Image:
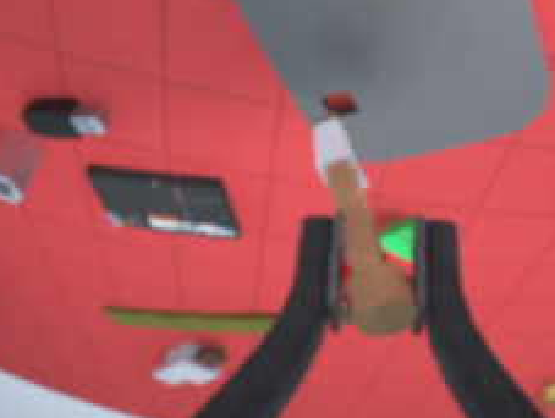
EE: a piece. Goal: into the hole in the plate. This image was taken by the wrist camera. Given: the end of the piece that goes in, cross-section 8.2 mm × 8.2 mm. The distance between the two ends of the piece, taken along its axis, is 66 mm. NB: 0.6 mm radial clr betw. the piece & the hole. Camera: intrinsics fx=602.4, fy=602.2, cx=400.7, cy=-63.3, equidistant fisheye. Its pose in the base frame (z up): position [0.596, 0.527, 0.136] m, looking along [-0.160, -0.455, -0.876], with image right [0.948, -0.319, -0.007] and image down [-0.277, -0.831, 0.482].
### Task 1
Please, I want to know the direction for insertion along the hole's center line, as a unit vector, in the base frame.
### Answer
[0.00, 0.00, -1.00]
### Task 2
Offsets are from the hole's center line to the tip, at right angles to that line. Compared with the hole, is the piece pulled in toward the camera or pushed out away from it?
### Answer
Pulled in
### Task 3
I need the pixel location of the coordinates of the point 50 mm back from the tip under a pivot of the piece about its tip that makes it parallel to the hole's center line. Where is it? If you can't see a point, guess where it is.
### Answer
(306, 274)
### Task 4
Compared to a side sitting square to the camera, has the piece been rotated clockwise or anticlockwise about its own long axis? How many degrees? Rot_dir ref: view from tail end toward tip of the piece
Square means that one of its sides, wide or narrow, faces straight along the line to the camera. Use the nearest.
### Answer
Can't tell exactly from this view: somewhere between 13 degrees clockwise and 18 degrees anticlockwise. A closer look or another angle would help.
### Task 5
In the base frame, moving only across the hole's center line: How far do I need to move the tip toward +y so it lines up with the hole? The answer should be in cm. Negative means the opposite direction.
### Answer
-0.68
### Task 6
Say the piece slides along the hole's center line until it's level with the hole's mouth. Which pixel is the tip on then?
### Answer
(331, 89)
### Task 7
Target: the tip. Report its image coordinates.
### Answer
(326, 120)
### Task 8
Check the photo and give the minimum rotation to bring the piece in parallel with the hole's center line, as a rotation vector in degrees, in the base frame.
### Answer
[-1, -17, 0]
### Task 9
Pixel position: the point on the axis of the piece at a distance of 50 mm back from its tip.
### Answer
(368, 260)
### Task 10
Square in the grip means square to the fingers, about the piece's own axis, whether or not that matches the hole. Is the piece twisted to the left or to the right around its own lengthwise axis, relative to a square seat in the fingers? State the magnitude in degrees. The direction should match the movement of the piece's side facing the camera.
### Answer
Hard to tell from this view: probably between 27 degrees left and 4 degrees right. A closer look or another angle would help.
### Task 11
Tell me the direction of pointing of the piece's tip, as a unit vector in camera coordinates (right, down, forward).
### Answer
[-0.28, -0.39, 0.88]
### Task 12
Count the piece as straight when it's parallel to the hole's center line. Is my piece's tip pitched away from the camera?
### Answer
Yes.
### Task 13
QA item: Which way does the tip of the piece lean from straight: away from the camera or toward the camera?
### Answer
The tip leans 8° away from the camera.
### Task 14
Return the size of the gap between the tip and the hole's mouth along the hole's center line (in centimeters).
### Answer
1.26 cm
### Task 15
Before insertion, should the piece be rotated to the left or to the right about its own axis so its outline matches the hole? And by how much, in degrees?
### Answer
Hard to tell from this view: somewhere between 26 degrees left and 4 degrees right. A closer look or another angle would help.
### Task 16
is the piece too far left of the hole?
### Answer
yes
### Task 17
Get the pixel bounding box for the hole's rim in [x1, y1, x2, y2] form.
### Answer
[319, 91, 359, 118]
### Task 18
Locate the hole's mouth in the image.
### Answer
(339, 105)
